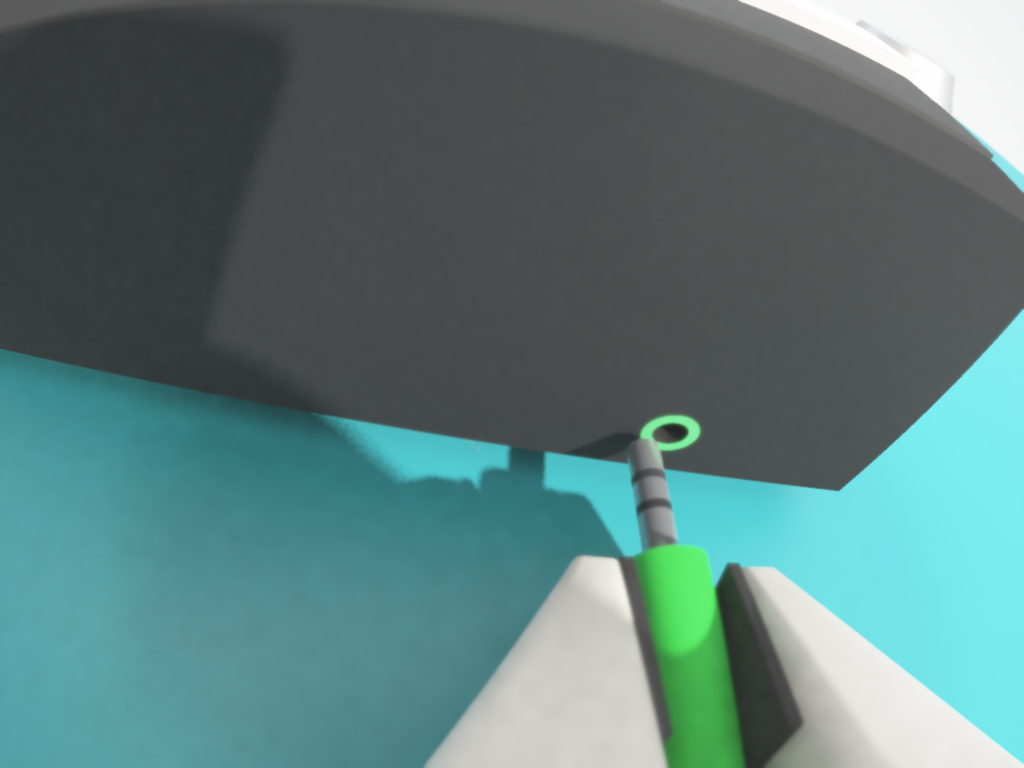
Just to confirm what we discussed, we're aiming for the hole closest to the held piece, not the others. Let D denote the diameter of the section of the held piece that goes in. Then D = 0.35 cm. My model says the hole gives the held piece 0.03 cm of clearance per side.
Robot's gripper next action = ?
Swing the held piece's back end 6° to the left and 2° away from the viewer, pivoting on its tip. Shift the held piece 3.1 mm to the right. Then push it straight in.
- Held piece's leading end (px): (641, 444)
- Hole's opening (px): (670, 433)
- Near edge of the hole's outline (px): (669, 422)
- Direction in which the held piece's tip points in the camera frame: [-0.02, -0.74, 0.68]
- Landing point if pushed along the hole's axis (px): (641, 434)
